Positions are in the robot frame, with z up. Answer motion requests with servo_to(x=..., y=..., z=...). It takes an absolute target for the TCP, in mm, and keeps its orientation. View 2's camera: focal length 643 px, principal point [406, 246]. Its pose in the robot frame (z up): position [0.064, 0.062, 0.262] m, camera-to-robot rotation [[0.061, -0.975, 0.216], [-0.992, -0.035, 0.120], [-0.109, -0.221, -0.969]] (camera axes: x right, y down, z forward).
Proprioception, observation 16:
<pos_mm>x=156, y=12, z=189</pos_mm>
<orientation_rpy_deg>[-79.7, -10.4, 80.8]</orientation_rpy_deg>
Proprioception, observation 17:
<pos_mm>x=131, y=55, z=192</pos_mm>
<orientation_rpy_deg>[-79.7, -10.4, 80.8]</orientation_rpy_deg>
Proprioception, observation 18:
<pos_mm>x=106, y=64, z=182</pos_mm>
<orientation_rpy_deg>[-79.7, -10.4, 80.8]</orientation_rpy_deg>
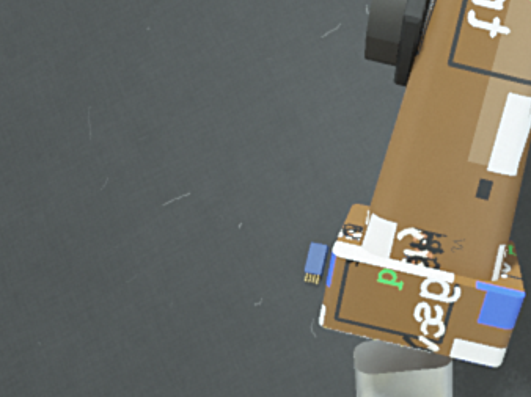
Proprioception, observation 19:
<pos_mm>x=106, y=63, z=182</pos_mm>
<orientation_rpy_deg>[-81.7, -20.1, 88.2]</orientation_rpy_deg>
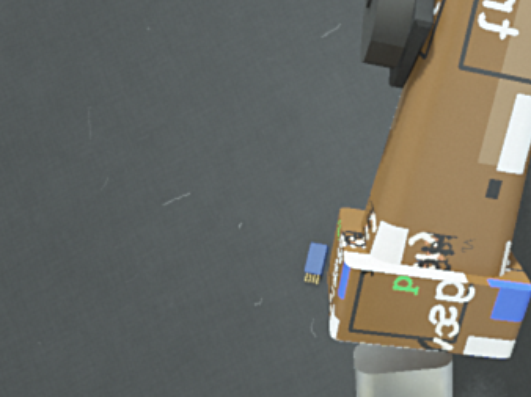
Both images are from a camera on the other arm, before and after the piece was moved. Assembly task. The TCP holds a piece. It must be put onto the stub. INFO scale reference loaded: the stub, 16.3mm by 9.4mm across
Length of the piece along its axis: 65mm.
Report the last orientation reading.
[-81.7, -20.1, 88.2]
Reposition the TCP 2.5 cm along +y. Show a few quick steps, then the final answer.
Now at x=106, y=63, z=182
Move by x=0, y=25, z=0
x: 106 + 0 = 106
y: 63 + 25 = 88
z: 182 + 0 = 182
Final answer: servo_to(x=106, y=88, z=182)
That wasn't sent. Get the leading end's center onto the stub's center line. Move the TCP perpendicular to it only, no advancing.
servo_to(x=105, y=65, z=183)
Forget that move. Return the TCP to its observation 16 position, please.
servo_to(x=156, y=12, z=189)
